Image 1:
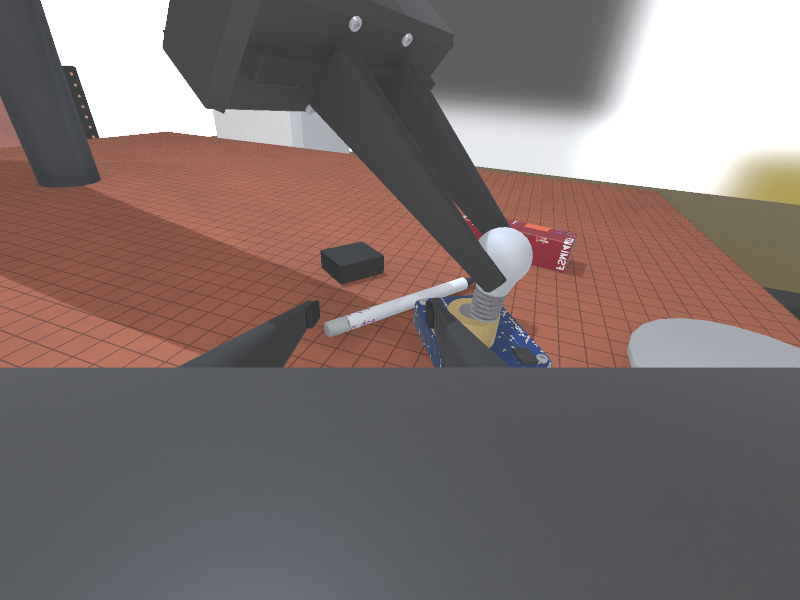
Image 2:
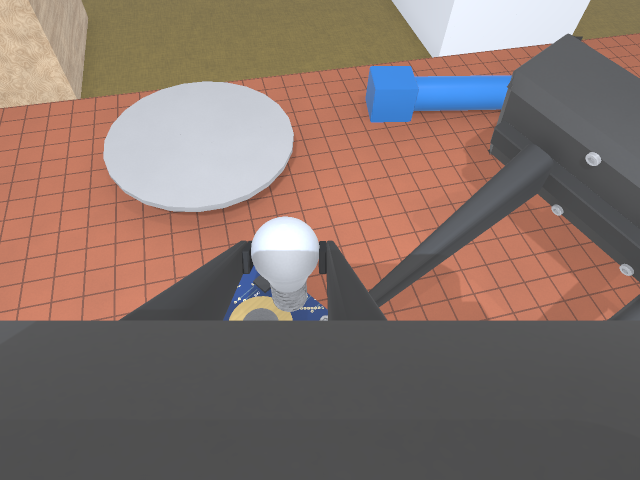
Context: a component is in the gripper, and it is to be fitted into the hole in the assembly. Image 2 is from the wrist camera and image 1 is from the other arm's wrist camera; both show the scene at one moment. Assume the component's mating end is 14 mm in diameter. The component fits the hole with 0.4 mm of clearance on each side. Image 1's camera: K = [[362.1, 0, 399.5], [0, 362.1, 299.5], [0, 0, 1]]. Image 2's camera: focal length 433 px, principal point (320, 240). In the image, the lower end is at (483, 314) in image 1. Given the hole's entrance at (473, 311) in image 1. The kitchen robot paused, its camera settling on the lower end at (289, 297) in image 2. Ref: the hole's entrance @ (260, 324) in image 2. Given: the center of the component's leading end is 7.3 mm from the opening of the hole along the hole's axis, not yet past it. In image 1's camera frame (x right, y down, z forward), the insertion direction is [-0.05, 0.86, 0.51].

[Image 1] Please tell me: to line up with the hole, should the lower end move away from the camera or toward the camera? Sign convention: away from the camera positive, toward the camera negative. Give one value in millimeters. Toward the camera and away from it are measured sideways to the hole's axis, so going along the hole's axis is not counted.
13.5
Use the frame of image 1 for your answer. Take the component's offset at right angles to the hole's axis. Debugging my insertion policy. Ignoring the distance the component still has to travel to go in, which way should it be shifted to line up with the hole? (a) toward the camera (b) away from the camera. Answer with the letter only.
b
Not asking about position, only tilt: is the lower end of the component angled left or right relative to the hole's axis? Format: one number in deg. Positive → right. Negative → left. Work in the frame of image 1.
-6
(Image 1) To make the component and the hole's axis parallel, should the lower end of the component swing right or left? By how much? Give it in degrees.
6° right
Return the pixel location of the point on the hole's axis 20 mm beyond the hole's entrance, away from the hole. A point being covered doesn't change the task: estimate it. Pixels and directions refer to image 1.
(480, 275)
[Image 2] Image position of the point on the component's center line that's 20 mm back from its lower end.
(287, 266)
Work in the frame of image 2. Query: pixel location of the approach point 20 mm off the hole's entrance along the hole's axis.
(256, 301)
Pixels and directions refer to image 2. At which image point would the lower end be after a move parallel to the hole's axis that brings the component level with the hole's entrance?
(290, 306)
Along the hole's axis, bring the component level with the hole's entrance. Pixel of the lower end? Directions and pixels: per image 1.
(480, 327)
